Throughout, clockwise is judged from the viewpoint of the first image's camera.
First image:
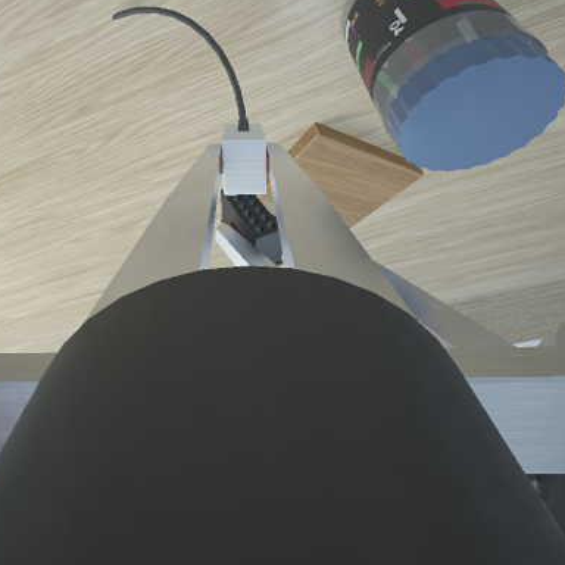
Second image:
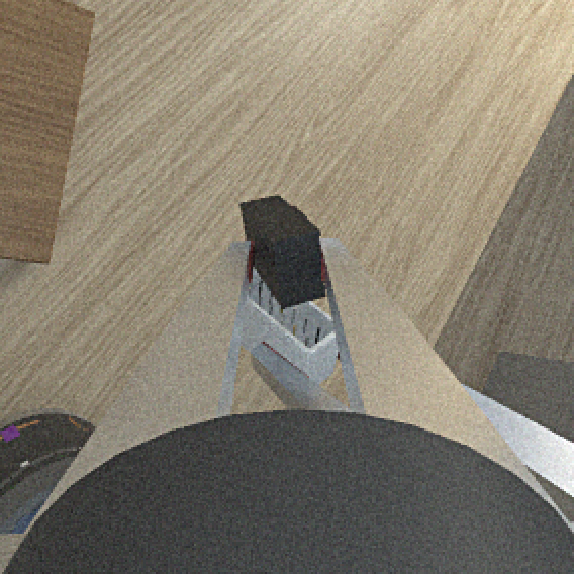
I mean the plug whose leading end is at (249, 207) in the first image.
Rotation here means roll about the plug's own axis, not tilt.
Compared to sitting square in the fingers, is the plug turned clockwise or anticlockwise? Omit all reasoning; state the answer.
clockwise
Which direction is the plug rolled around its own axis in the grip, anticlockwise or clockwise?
clockwise
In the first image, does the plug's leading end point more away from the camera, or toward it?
toward
